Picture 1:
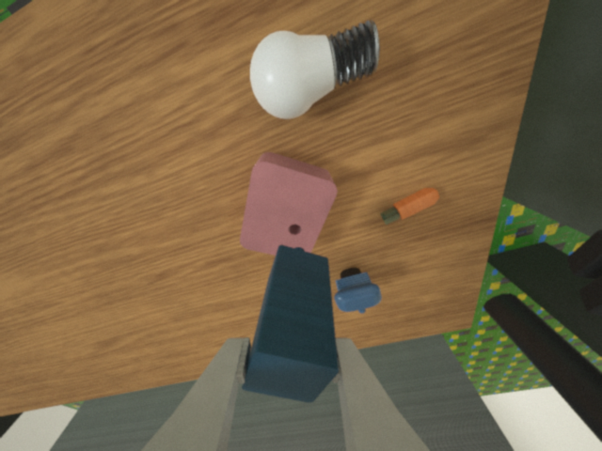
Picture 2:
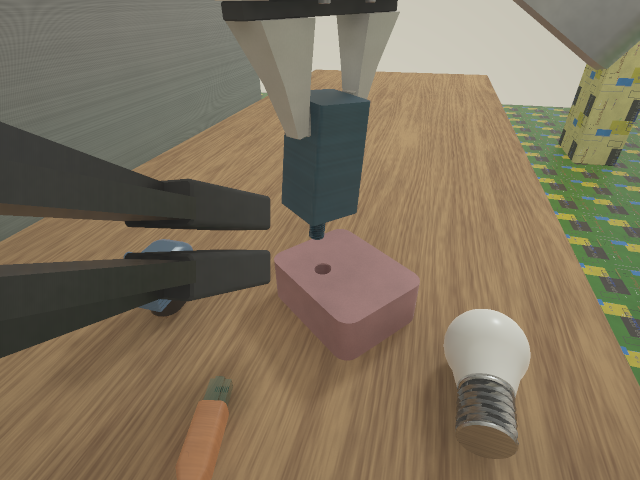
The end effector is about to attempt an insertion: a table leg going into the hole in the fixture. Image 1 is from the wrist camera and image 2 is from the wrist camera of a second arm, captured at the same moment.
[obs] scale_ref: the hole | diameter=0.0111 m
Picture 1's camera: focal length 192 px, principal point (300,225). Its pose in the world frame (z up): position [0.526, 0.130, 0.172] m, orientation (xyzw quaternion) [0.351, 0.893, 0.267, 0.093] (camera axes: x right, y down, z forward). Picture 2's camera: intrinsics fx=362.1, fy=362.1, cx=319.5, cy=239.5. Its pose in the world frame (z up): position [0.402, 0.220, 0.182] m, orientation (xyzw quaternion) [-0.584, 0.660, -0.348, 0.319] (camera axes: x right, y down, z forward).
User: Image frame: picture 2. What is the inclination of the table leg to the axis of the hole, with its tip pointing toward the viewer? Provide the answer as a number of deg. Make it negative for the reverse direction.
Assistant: 1
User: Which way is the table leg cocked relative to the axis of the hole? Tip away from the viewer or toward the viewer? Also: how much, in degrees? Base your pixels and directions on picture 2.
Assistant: toward, 1 deg
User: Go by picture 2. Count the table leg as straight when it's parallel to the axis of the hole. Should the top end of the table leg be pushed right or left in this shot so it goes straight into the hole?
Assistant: Left.
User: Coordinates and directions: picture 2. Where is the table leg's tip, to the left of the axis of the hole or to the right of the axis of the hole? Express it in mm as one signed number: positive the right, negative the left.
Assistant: -4
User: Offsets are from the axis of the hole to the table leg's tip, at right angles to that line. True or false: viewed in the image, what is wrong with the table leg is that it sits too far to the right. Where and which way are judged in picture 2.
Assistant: False
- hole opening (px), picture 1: (295,229)
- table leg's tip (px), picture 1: (298,251)
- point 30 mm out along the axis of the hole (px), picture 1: (295,252)
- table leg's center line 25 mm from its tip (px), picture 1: (296,274)
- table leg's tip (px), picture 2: (316,236)
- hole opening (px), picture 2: (322,268)
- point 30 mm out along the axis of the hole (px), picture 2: (322,230)
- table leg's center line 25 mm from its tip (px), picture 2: (319,200)
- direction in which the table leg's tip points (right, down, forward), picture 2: [-0.07, 0.84, 0.54]
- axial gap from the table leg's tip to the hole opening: 27 mm
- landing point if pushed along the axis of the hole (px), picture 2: (317,269)
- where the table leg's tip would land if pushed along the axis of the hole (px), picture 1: (298,232)
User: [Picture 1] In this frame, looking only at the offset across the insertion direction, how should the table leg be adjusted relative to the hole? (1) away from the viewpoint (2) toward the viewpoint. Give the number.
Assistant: 2
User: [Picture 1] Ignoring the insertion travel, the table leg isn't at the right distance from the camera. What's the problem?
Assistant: It's too far from the camera.
